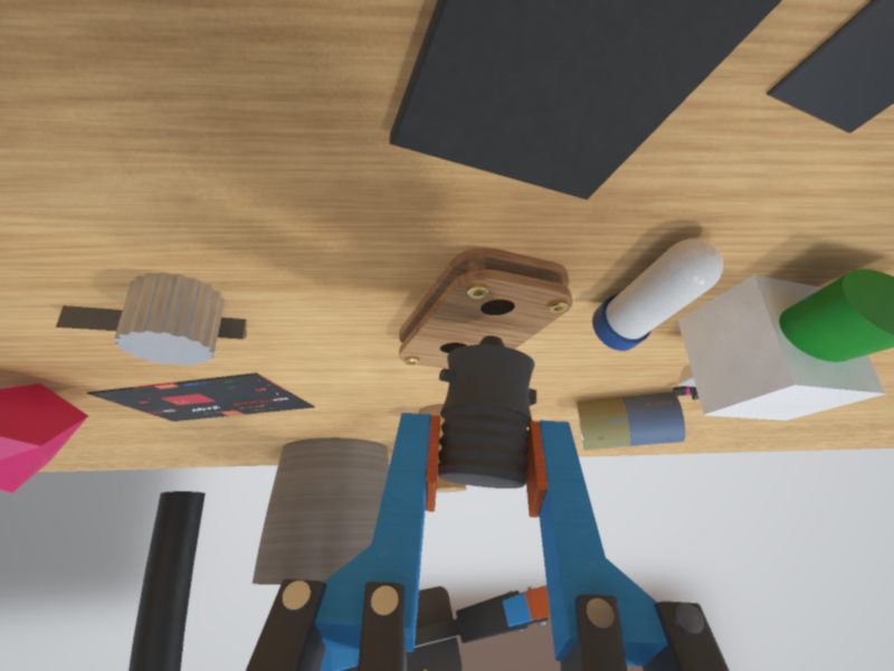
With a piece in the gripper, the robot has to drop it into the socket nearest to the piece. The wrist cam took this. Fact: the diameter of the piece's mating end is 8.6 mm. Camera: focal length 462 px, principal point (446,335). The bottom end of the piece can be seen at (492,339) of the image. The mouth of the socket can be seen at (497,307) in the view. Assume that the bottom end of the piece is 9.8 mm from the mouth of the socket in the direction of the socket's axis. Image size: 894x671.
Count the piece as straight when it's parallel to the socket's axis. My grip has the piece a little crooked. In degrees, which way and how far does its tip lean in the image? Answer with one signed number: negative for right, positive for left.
-9°
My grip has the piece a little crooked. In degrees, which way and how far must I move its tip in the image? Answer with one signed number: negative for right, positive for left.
9°
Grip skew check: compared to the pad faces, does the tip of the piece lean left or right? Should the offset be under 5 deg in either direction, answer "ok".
ok
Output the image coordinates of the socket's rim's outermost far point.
(498,315)
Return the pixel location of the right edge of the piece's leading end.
(502,340)
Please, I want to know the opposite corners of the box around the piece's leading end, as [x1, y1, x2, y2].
[482, 335, 501, 343]
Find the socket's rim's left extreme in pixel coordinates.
(480,309)
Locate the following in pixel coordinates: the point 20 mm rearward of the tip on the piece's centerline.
(486,410)
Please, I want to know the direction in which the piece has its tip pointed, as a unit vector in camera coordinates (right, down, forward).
[0.11, -0.90, 0.42]
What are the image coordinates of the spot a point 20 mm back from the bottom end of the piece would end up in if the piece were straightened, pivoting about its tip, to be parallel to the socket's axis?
(498,410)
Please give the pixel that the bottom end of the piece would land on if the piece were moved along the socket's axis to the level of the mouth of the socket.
(489,308)
